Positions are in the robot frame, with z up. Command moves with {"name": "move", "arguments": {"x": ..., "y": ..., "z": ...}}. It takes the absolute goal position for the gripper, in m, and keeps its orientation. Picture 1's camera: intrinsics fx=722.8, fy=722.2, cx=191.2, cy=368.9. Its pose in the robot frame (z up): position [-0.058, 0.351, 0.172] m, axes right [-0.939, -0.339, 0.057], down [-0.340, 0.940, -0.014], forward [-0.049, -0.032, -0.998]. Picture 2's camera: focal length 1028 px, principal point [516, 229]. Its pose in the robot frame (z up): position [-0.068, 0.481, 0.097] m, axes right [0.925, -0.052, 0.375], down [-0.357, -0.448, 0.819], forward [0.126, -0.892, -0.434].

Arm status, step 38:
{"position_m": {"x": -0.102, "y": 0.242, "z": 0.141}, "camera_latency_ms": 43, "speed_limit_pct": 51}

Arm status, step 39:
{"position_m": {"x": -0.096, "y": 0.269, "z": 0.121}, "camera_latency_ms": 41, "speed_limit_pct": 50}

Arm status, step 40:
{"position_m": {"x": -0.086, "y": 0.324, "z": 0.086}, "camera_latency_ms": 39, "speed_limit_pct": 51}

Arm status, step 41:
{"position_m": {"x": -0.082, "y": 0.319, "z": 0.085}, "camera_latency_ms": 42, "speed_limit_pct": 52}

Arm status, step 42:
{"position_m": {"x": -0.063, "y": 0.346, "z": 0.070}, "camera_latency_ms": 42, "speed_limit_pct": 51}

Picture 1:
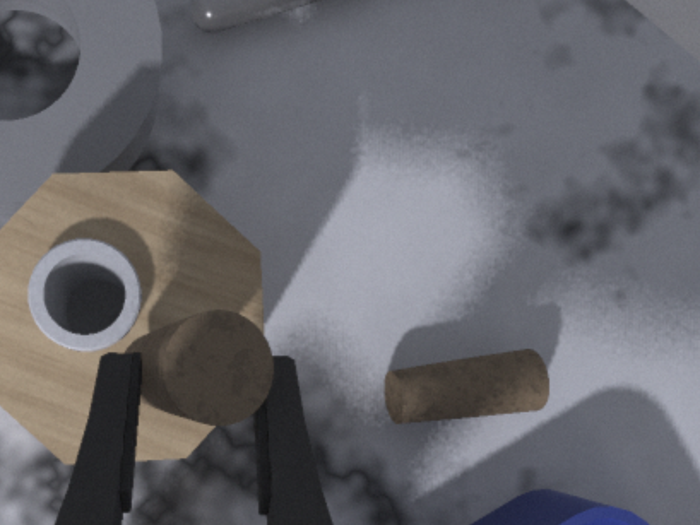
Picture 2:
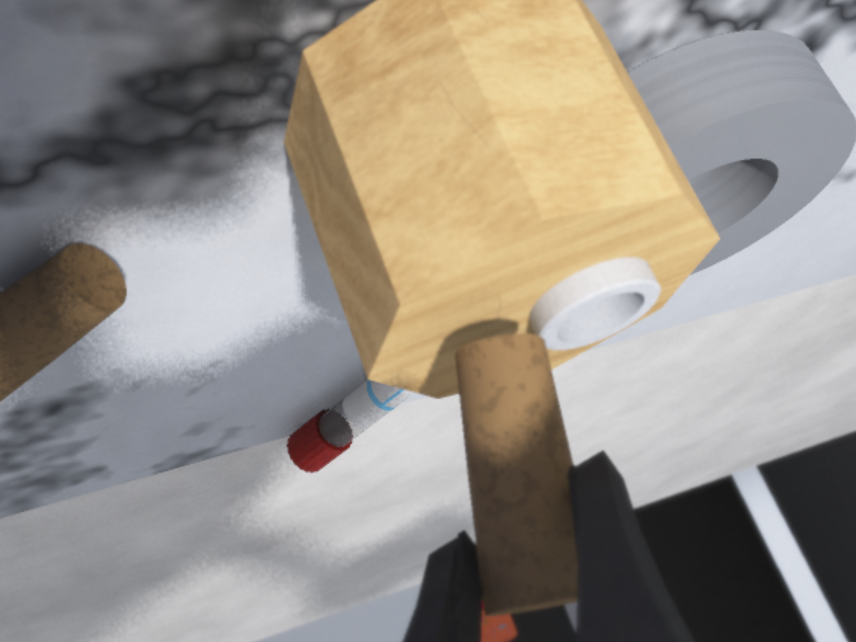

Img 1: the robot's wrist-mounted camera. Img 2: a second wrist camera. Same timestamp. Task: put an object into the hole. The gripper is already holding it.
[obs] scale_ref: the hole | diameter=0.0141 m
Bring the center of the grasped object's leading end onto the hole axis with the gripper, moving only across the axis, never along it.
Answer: {"name": "move", "arguments": {"x": -0.047, "y": 0.338, "z": 0.070}}
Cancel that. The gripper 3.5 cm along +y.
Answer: {"name": "move", "arguments": {"x": -0.063, "y": 0.381, "z": 0.070}}
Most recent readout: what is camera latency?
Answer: 42 ms
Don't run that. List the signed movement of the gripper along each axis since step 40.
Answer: {"x": 0.023, "y": 0.022, "z": -0.016}
